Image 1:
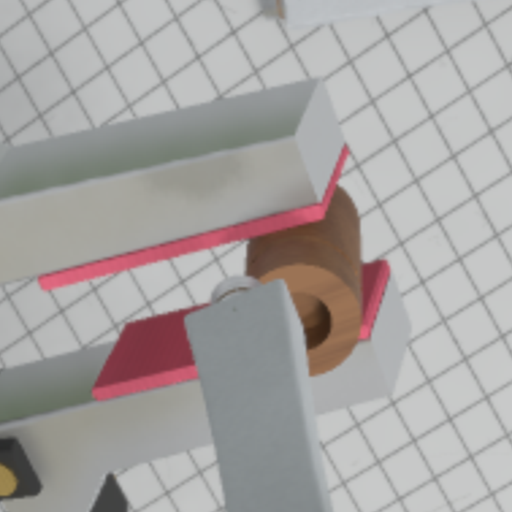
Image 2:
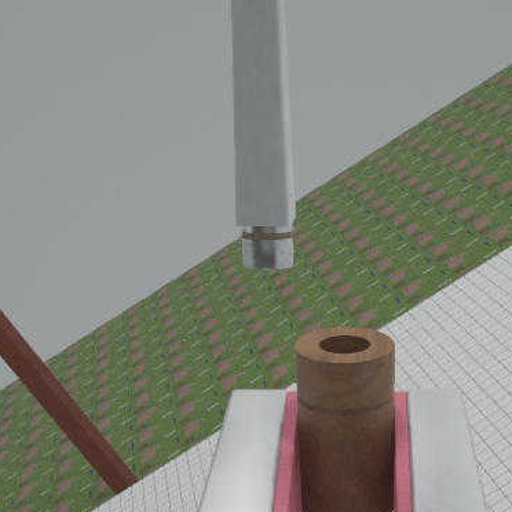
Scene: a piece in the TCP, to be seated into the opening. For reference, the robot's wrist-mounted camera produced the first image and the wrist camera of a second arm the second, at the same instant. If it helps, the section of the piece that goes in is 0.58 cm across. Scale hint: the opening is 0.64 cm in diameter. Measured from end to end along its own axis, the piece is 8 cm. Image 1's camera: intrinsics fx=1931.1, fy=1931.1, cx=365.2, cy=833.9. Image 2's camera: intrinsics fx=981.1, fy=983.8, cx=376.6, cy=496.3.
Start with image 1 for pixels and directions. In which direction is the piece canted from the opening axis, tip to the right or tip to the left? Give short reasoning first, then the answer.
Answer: Tip at [239, 302]
30 mm back along its center line: [268, 449]
If it were straight, that would be at [224, 461]
The difference has a component of 43.1 px to the right
At about 11.94 px/mm, that's 43.1 / 11.94 = 3.6 mm
Its rear end leans asin(3.6 / 30) = 7° that way, so its tip points to the left
Final answer: left
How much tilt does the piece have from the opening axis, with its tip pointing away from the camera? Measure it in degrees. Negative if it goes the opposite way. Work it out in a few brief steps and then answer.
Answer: If it were straight, the piece would be seen about 26° from end-on
It's seen about 24° from end-on
Its rear end leans 26 - 24 = 2° nearer to the camera, so its tip points further from the camera
Final answer: 2
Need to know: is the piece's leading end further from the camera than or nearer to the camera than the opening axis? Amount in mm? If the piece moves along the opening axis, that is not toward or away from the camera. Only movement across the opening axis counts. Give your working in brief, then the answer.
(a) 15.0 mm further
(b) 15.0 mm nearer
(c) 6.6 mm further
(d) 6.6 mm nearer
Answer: Image 1: tip at [239, 302], opening at [300, 322]
Image 2: tip at [268, 265], opening at [344, 344]
Let g be the gap along the axis, d the offset away from image 1's camera, and s the offset to the right in image 1
s ≈ -6.2 mm
In image 1 it looks -1.5 mm out along the axis: 0.44 g + 0.9 d + 0.03 s = -1.5
In image 2 it looks 9.1 mm out along the axis: 0.94 g - 0.16 d + 0.31 s = 9.1
Solving: g = 10.6 mm, d = -6.6 mm
Final answer: d
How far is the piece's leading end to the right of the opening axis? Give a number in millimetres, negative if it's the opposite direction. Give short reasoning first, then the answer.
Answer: Tip at [239, 302], opening at [300, 322]
Gap along the axis ≈ 10.7 mm
Pushed straight in, it lands at [244, 255]
Its miss has a component of 60.9 px to the left
Scale that way ≈ 9.9 px/mm
Offset = 60.9 / 9.9 = 6.2 mm
Final answer: -6.2
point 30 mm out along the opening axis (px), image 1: [294, 471]
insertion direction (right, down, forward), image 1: [-0.01, -0.65, 0.76]
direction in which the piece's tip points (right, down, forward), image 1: [-0.13, -0.62, 0.77]
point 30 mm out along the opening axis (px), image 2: [339, 83]
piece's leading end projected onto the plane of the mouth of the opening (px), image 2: [273, 352]
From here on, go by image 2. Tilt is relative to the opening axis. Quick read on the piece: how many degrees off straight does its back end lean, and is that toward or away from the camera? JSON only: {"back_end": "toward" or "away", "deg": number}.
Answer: {"back_end": "away", "deg": 7}
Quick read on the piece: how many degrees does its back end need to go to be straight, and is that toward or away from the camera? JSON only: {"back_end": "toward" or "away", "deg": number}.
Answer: {"back_end": "toward", "deg": 7}
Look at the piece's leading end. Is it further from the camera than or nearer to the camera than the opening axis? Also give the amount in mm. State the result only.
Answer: 2.2 mm nearer
